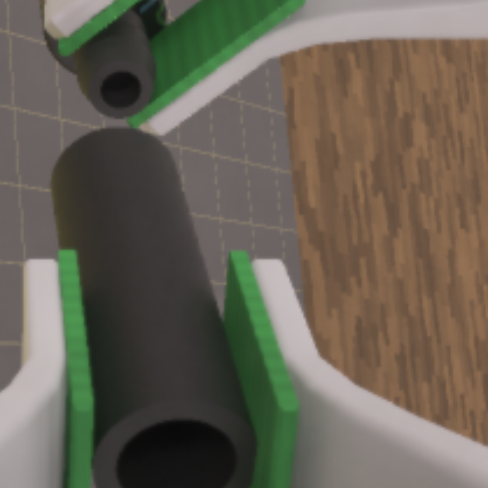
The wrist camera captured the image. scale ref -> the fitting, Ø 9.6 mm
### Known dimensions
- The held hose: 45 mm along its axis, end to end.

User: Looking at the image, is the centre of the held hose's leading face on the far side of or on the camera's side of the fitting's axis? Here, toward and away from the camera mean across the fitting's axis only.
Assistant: far side

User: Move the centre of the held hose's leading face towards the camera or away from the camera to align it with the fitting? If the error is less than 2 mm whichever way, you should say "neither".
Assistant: towards

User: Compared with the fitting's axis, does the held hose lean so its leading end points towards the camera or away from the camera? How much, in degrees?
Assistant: towards, 4 degrees

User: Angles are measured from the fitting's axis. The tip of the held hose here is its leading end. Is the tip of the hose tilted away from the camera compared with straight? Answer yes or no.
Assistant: no

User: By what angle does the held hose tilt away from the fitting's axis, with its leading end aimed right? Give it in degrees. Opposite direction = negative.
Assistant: 0

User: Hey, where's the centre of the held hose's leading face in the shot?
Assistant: [113, 181]

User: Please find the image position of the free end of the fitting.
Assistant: [120, 89]

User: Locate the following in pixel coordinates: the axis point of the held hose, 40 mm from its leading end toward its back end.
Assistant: [167, 424]

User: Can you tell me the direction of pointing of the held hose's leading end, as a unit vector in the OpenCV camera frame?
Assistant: [-0.04, -0.55, 0.84]

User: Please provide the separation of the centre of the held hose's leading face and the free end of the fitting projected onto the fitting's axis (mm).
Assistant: 15 mm

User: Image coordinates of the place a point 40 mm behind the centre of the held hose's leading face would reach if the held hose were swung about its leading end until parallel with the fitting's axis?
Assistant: [158, 402]

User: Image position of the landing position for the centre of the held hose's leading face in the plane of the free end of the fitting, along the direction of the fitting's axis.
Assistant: [101, 120]
